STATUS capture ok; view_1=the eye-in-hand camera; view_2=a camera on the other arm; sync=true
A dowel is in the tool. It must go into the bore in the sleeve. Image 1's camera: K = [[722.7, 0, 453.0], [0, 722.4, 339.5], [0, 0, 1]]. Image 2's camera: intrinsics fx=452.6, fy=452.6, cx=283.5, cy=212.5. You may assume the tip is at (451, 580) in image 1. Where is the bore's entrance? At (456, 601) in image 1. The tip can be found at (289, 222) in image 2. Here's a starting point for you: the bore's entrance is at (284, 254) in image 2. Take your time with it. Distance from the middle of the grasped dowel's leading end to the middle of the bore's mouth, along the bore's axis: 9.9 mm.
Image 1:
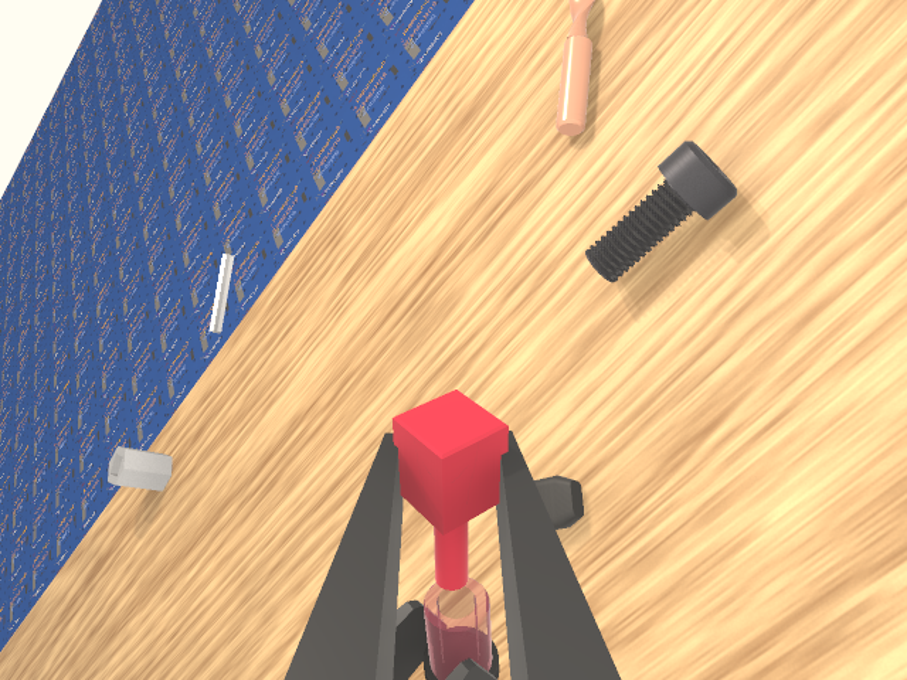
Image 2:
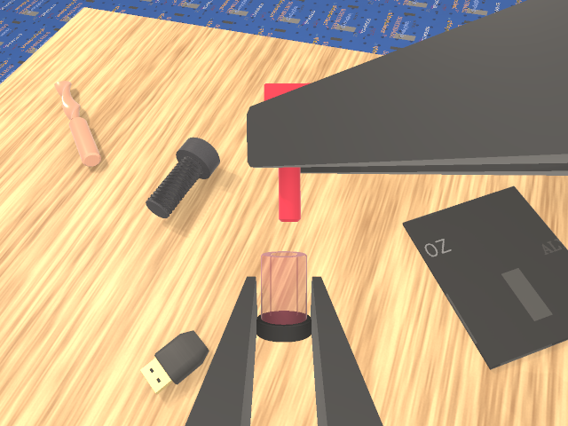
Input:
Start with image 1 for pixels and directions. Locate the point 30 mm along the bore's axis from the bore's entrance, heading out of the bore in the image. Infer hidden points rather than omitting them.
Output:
(448, 497)
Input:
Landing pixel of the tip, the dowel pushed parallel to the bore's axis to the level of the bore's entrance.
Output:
(454, 612)
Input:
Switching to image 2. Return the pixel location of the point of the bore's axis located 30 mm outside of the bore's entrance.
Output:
(284, 154)
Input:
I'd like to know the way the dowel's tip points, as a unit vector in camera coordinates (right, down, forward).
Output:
[0.01, 1.00, -0.01]
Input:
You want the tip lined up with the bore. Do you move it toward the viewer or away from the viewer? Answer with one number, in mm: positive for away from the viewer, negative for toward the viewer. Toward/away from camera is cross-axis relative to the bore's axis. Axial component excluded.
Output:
1.9
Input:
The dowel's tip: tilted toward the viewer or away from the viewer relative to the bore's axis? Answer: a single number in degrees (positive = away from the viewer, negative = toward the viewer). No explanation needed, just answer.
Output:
-4
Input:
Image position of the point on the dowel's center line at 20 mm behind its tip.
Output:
(289, 154)
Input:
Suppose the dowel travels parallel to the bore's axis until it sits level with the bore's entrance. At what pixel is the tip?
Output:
(289, 255)
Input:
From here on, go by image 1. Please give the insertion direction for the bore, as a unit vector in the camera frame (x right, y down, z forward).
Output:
[0.05, 0.84, 0.54]
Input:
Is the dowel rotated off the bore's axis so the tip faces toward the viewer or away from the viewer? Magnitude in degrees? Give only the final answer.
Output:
2° toward
